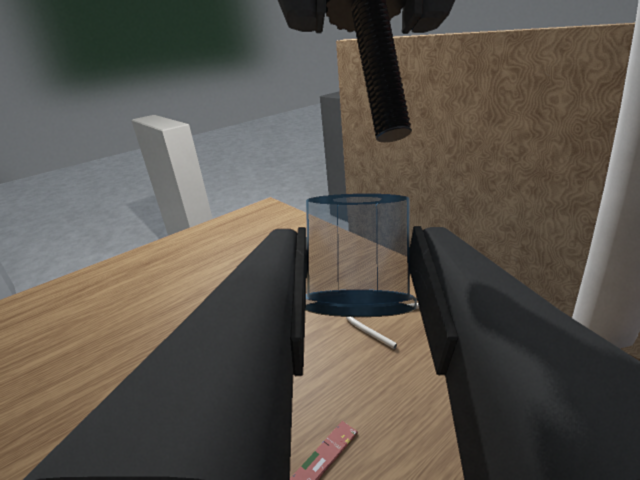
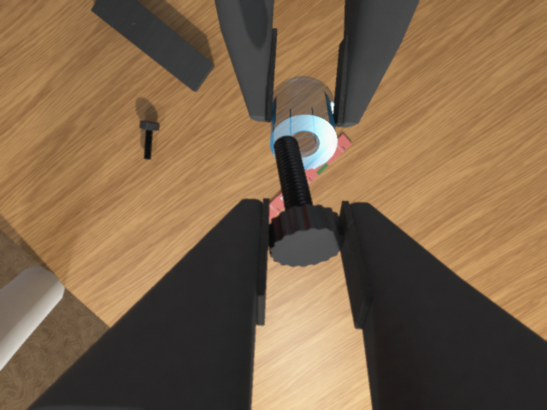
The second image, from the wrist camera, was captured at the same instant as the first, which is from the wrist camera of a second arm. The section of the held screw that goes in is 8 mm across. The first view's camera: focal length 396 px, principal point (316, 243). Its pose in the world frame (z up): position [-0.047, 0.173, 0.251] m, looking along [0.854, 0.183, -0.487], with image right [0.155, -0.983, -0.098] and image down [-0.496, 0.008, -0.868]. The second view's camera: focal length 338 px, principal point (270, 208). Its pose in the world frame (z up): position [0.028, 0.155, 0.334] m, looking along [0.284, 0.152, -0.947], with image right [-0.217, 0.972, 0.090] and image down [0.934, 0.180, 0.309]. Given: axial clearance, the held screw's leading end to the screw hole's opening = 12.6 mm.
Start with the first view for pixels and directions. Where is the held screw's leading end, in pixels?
(394, 135)
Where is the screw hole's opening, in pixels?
(356, 199)
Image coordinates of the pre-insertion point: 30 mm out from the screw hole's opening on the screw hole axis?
(355, 72)
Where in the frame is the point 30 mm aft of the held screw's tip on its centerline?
(368, 7)
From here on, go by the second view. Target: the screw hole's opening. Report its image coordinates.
(303, 144)
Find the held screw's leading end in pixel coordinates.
(285, 144)
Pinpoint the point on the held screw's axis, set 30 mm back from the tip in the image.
(302, 223)
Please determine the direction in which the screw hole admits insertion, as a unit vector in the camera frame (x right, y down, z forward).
[0.03, -0.73, 0.68]
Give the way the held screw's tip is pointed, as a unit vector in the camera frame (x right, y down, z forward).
[-0.12, -0.80, 0.58]
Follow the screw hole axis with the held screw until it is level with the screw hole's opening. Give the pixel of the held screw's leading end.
(285, 121)
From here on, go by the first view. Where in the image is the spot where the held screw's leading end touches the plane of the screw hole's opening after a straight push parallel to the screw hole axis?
(394, 195)
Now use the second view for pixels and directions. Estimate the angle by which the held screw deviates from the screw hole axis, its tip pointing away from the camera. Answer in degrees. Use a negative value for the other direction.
-7.7
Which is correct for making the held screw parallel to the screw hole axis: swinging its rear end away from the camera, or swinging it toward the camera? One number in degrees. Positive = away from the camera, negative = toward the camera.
-7.7
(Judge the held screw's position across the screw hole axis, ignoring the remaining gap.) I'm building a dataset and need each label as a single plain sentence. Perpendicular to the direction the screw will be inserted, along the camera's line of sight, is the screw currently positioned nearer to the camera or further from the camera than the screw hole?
It is positioned nearer to the camera.
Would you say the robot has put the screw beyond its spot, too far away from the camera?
No
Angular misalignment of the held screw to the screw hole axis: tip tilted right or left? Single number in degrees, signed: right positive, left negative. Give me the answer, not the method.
-8.0
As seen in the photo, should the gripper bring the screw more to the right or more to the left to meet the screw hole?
It should bring it more to the right.
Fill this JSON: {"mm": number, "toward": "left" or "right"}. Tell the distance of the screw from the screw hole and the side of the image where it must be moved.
{"mm": 6, "toward": "right"}
